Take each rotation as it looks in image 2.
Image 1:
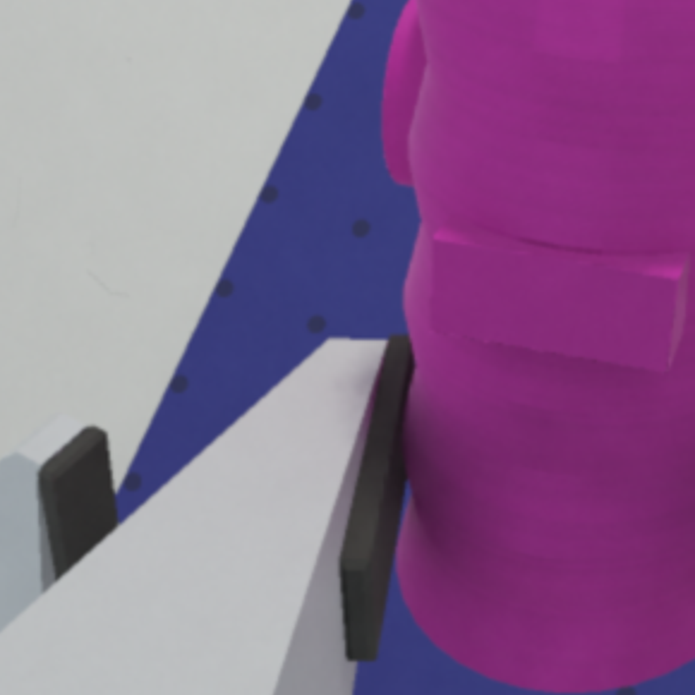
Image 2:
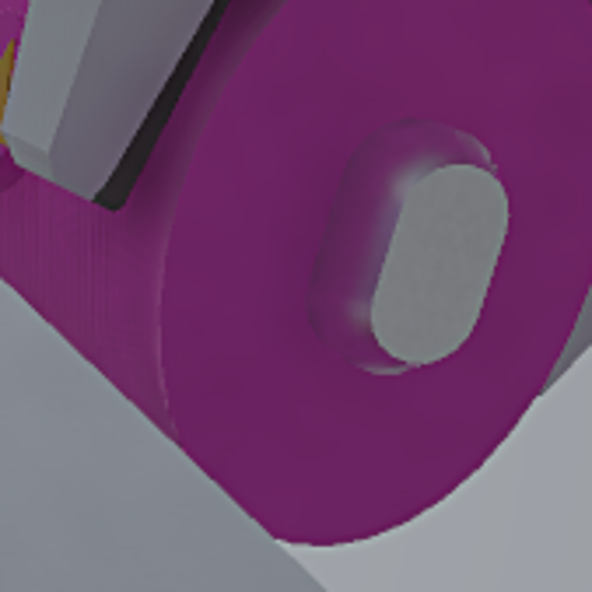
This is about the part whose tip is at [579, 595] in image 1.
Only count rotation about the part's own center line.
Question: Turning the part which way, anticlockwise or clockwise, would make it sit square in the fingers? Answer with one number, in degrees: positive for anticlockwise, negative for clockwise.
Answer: -13.3
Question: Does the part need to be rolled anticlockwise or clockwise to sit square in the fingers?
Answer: Clockwise
